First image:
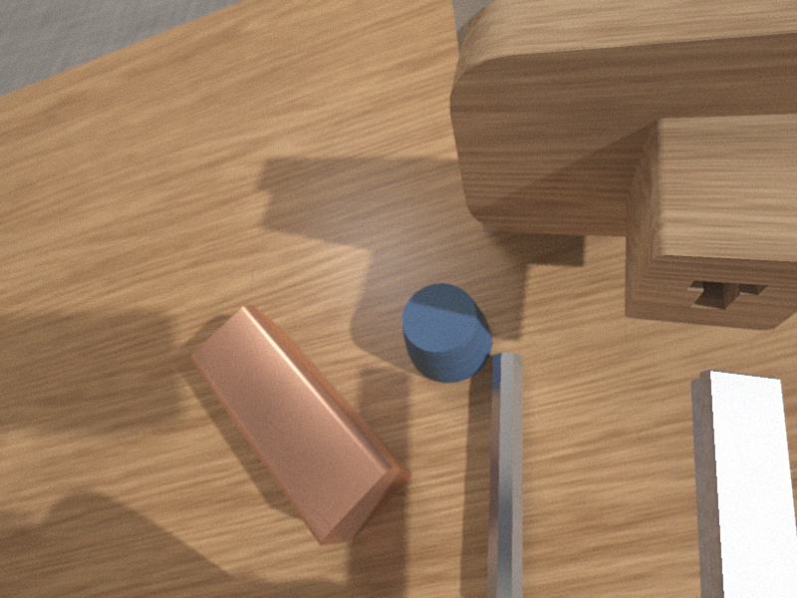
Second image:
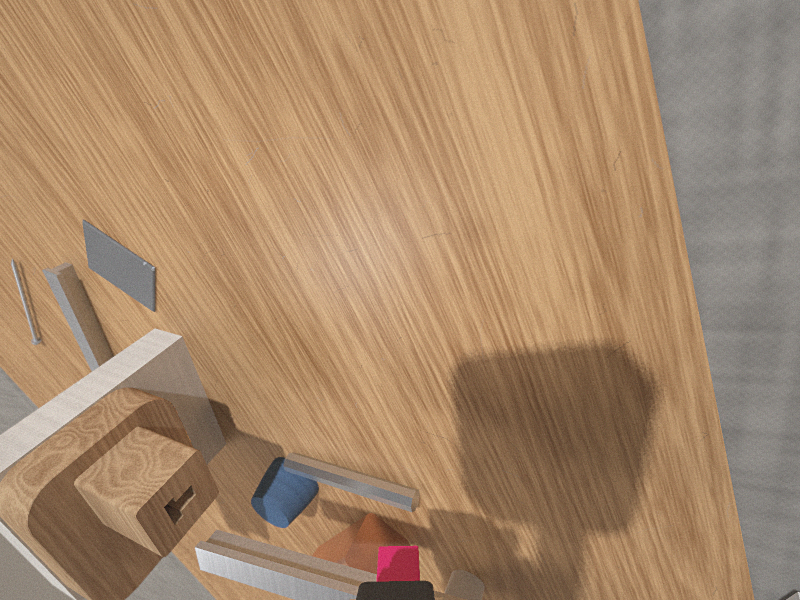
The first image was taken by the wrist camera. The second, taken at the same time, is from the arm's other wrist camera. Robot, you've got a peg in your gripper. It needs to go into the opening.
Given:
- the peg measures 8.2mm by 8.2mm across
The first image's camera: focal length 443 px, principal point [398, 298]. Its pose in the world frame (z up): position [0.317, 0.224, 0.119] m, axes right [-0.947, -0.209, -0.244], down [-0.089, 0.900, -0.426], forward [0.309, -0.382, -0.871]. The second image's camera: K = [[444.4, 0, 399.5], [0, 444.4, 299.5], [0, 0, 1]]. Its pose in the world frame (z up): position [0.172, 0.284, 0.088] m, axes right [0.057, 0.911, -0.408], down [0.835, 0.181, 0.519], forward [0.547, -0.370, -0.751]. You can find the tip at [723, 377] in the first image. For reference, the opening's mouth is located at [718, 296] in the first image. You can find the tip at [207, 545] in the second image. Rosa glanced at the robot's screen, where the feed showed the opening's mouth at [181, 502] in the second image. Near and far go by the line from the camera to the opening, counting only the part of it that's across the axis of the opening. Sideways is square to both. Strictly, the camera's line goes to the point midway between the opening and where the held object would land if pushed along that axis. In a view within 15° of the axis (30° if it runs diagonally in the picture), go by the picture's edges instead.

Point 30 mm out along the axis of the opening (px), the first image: [733, 502]
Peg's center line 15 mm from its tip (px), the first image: [731, 498]
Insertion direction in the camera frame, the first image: [0.21, -0.90, 0.38]
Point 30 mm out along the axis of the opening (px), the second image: [262, 541]
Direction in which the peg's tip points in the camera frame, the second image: [-0.95, -0.08, 0.30]
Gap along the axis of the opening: 15 mm
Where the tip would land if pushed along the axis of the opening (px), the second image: [168, 525]
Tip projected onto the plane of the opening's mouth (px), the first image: [715, 276]
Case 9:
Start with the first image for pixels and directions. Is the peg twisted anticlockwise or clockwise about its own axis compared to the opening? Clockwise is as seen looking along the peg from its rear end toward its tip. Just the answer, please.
Clockwise
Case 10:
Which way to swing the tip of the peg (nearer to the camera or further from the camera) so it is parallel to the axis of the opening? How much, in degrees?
8 deg further
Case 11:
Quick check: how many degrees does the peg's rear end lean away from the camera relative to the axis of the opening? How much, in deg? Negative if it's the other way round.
8
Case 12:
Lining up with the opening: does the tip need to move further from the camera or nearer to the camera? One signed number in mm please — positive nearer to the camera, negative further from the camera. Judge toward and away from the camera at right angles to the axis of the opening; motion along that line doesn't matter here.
-7
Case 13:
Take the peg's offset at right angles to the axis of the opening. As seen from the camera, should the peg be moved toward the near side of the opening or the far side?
far
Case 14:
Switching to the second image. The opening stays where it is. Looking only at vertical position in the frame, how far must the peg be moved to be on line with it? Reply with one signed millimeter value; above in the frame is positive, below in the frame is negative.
+7 mm
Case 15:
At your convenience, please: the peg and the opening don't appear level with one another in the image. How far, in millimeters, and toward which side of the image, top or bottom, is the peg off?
Toward the bottom, 7 mm
